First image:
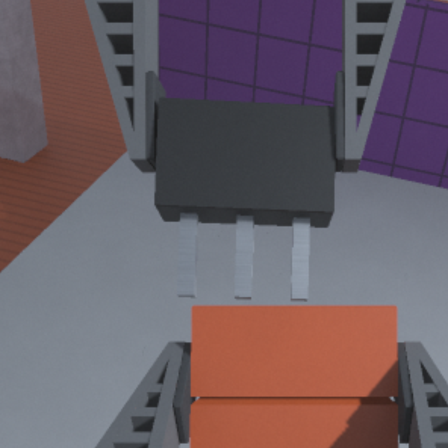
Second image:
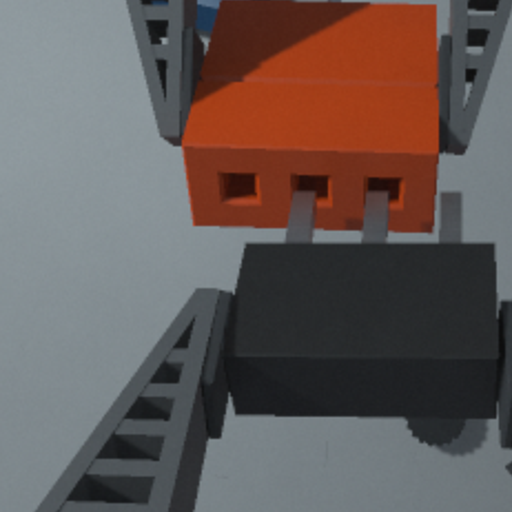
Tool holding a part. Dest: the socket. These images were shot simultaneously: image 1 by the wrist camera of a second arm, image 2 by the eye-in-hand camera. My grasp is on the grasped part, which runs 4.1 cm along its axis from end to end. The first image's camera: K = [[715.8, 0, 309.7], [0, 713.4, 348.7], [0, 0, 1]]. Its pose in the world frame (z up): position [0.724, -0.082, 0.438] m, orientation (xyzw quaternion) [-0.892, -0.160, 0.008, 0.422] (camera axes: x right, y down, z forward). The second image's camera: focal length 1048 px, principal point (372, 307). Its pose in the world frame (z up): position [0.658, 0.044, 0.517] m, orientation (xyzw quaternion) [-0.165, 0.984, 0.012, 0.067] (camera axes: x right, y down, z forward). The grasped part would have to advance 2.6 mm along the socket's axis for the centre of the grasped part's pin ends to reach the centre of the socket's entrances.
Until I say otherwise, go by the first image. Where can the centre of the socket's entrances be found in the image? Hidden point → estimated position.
(295, 310)

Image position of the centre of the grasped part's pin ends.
(243, 298)

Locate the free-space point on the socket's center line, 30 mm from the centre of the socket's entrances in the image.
(295, 173)

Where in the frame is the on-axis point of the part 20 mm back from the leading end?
(246, 206)

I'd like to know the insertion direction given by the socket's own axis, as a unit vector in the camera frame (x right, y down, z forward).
[0.00, 1.00, -0.07]

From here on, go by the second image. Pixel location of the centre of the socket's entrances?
(311, 191)

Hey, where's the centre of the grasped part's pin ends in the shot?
(378, 200)

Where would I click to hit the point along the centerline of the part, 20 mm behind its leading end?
(370, 284)

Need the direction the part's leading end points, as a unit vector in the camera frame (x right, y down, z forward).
[0.06, -0.70, 0.71]

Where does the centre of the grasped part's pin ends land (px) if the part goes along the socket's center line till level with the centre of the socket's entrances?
(378, 190)

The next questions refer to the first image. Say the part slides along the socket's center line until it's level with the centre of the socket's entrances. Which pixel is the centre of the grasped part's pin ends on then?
(243, 310)

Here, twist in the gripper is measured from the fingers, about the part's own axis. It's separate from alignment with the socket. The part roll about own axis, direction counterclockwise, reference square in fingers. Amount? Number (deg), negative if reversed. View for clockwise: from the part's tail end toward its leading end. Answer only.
4

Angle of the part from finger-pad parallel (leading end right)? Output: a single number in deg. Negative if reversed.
-1

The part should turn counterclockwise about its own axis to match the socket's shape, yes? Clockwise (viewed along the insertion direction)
no

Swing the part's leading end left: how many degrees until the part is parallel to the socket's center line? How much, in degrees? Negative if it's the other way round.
-1

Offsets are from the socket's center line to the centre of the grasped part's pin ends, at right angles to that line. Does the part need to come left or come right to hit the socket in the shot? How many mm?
Right, 11 mm

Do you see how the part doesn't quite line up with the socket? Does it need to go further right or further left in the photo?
It needs to go further right.
